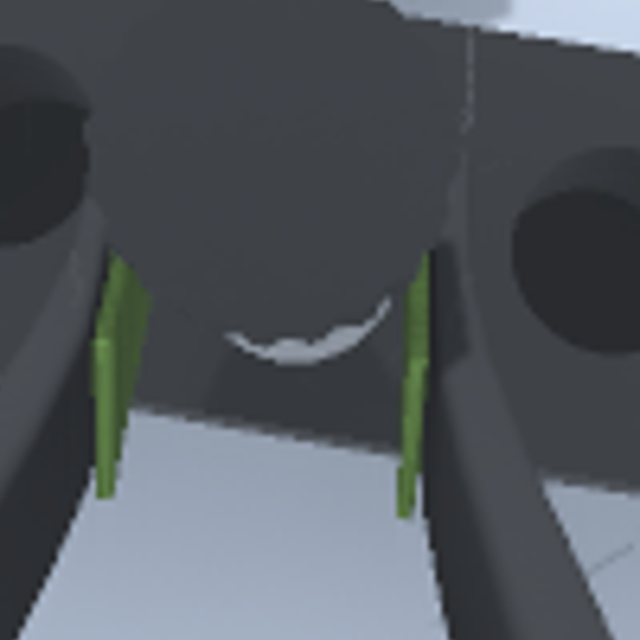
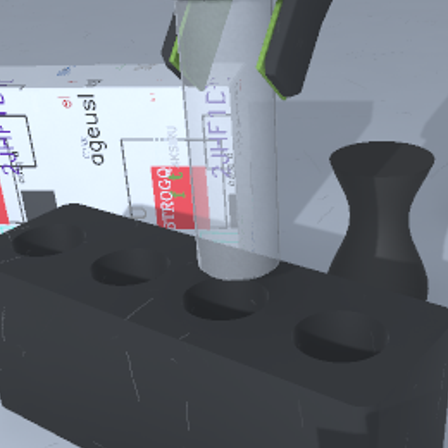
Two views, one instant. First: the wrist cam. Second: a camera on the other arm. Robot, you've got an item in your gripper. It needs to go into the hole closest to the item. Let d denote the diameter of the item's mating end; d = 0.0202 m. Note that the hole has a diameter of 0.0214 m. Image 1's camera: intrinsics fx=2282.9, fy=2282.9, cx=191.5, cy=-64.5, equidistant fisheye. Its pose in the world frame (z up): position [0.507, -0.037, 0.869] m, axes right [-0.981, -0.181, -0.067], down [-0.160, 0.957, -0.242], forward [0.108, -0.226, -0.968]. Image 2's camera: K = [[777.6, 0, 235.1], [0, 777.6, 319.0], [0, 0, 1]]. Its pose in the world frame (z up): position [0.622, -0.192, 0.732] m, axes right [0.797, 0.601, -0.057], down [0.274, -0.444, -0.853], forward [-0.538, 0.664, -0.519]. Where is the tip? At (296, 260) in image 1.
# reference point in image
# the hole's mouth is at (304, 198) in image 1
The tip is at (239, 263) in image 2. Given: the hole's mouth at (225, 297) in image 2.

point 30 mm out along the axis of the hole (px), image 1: (298, 155)
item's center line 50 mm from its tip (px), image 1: (281, 194)
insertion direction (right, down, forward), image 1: [0.07, 0.24, 0.97]
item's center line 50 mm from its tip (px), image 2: (226, 52)
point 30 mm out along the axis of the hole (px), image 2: (216, 180)
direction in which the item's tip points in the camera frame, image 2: [0.06, 0.85, 0.52]
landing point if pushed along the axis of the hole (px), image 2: (240, 285)
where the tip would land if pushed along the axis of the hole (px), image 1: (297, 266)
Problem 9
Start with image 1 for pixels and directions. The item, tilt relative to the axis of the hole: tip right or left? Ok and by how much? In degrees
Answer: 0°
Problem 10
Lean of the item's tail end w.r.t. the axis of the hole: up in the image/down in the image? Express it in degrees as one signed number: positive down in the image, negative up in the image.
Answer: 0
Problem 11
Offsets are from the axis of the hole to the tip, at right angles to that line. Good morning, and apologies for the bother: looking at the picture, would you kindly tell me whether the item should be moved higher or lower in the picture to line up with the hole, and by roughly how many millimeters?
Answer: Higher, by 7.0 mm
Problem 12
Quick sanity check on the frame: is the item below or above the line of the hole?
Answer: Below
